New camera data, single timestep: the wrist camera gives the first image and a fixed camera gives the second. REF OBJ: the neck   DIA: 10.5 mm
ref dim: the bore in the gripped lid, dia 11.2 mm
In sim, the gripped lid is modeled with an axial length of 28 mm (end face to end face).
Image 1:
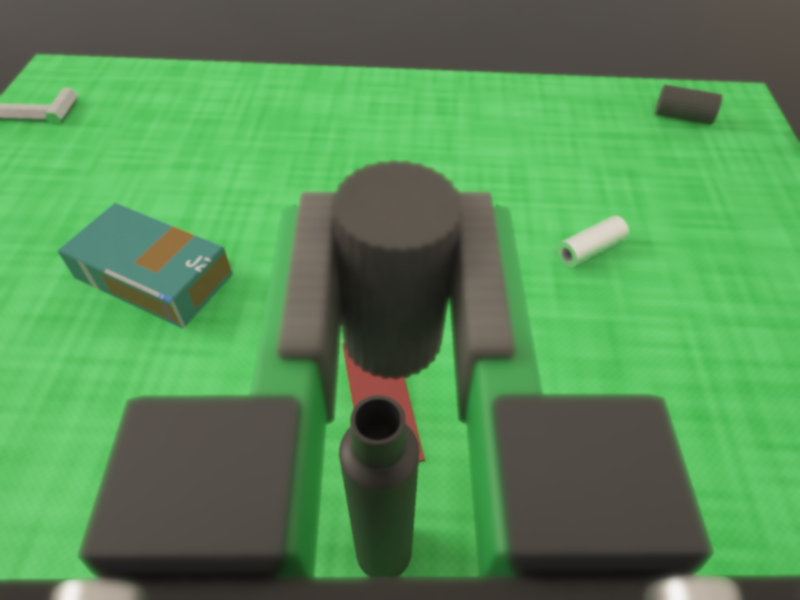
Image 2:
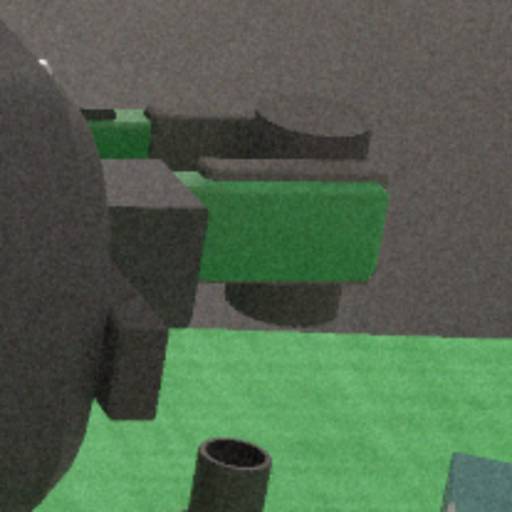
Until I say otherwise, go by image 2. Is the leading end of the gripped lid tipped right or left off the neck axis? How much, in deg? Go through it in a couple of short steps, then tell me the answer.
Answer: Leading end at (280, 303)
20 mm back along its center line: (304, 169)
If it were straight, that would be at (305, 168)
The difference has a component of 0.1 px left
At about 7.62 px/mm, that's 0.1 / 7.62 = 0.0 mm
Its top leans asin(0.0 / 20) = 0° that way
Final answer: 0°

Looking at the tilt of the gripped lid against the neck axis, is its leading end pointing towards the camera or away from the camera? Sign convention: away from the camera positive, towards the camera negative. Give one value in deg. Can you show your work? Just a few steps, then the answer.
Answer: Leading end at (280, 303)
20 mm back along its center line: (304, 169)
If it were straight, that would be at (305, 168)
The difference has a component of 1.3 px towards the camera
At about 2.46 px/mm, that's 1.3 / 2.46 = 0.5 mm
Its top leans asin(0.5 / 20) = 1° that way, so its leading end points away from the camera
Final answer: 1

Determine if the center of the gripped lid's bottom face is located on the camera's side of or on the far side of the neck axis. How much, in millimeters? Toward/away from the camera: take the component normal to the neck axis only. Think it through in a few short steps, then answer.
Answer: Image 2: leading end at (280, 303), neck at (235, 453)
Image 1: leading end at (392, 336), neck at (377, 419)
Let g be the gap along the axis, d the offset away from image 2's camera, and s the offset to the right in image 2
s ≈ 2.4 mm
In image 2 it looks 21.5 mm out along the axis: 0.91 g + 0.43 d = 21.5
In image 1 it looks 2.9 mm across the axis (right is positive): -0.87 d + 0.49 s = 2.9
Solving: g = 24.6 mm, d = -2.0 mm
Final answer: Camera's side, 2.0 mm

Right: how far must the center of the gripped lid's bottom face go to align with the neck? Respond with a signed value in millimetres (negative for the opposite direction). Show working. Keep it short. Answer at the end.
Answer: Leading end at (280, 303), neck at (235, 453)
Gap along the axis ≈ 24.7 mm
Pushed straight on, it lands at (251, 462)
Its miss has a component of 17.6 px right
Scale that way ≈ 7.28 px/mm
Offset = 17.6 / 7.28 = 2.4 mm
Final answer: -2.4
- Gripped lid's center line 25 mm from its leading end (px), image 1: (397, 219)
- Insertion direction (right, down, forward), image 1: [-0.01, 0.63, 0.78]
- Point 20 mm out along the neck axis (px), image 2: (258, 325)
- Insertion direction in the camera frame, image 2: [-0.07, 0.93, 0.36]
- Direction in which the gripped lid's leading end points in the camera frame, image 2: [-0.06, 0.92, 0.38]
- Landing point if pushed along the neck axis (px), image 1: (393, 412)
